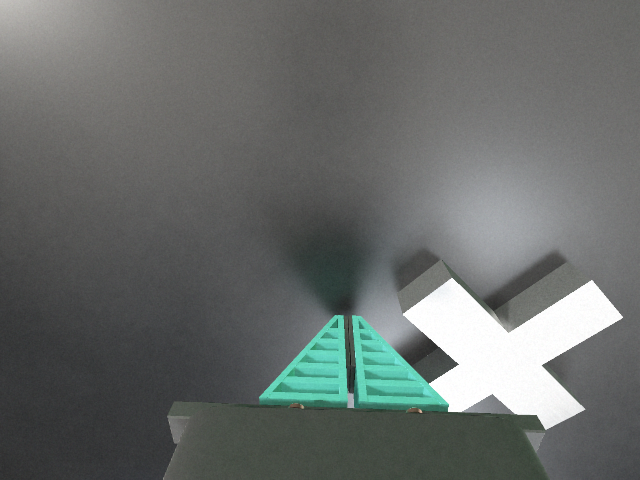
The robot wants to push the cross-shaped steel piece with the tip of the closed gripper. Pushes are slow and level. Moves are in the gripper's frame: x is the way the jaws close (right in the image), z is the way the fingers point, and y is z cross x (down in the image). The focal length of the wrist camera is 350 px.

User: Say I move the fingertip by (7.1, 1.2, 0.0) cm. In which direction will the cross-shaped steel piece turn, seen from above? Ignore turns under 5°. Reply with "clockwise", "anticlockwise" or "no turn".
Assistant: no turn

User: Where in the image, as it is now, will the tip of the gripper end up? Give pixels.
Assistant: (508, 356)

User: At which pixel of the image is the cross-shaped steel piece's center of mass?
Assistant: (492, 352)

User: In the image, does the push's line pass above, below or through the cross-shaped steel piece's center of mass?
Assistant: Through it

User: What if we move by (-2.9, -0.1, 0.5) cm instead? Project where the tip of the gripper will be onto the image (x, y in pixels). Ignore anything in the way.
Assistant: (280, 317)
